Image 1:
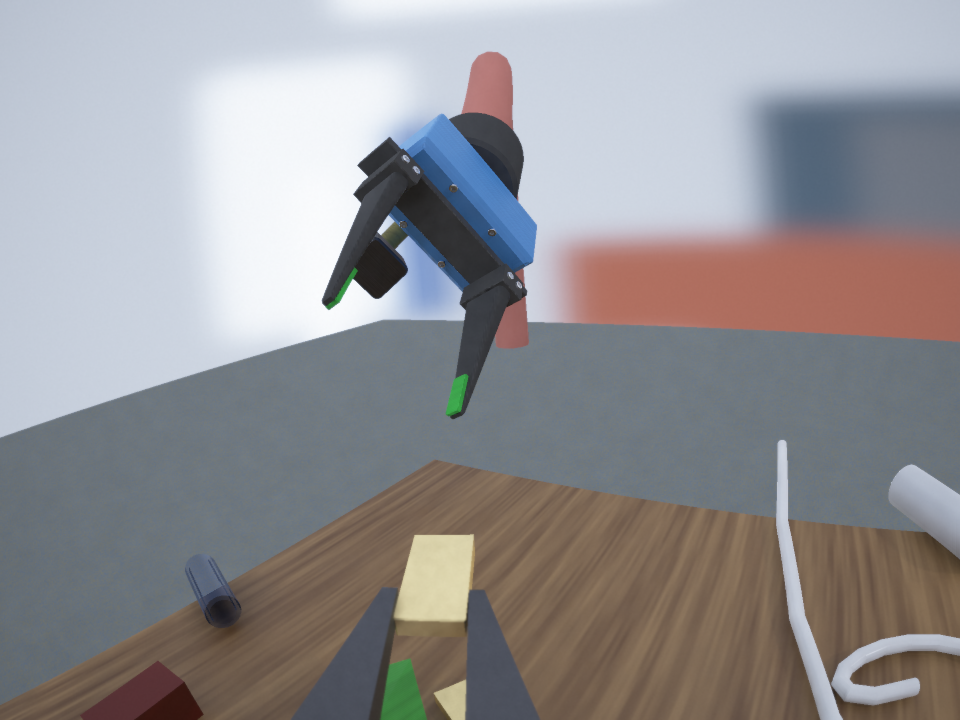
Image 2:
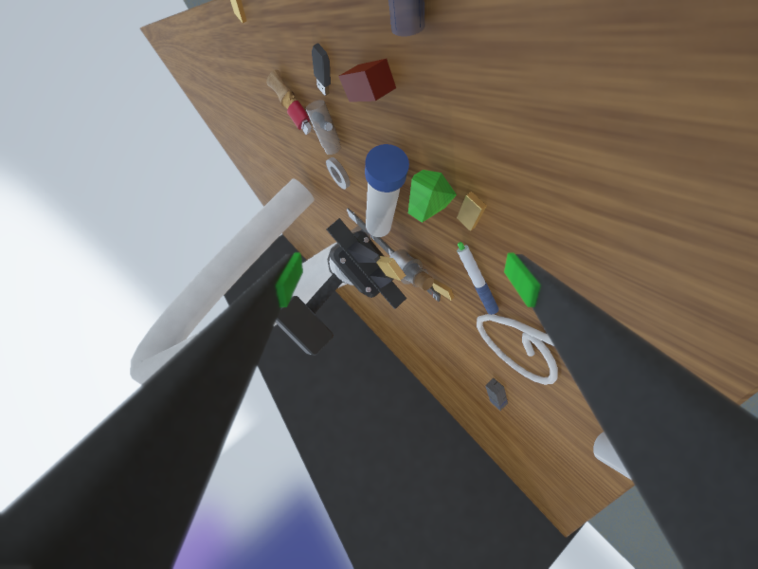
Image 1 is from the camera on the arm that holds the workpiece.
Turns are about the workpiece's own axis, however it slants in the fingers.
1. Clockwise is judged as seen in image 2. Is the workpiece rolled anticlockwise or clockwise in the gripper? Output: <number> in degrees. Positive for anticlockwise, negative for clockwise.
-3

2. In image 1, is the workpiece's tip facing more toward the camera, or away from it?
Away

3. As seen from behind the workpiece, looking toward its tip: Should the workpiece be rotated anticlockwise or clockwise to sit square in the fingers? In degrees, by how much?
Clockwise, 3°
